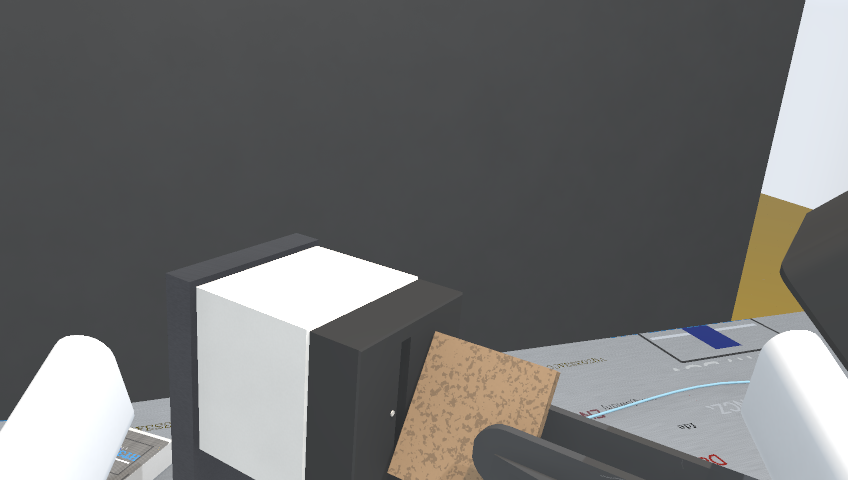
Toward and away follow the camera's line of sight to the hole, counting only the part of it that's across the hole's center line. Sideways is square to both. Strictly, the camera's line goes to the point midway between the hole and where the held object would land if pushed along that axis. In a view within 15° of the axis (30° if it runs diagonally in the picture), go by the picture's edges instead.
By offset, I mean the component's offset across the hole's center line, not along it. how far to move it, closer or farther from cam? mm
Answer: closer, 6 mm

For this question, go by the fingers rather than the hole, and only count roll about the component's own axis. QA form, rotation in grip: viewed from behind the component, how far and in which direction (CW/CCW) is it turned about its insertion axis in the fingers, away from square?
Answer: 30° CW

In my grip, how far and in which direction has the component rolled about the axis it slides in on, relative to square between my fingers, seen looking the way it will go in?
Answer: 30° clockwise

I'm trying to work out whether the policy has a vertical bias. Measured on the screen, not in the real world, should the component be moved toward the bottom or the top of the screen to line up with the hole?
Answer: Bottom

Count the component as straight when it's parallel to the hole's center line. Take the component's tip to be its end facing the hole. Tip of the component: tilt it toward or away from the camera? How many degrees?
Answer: Away, 2°

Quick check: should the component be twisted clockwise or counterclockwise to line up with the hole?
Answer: counterclockwise

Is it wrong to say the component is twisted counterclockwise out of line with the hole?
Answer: Yes
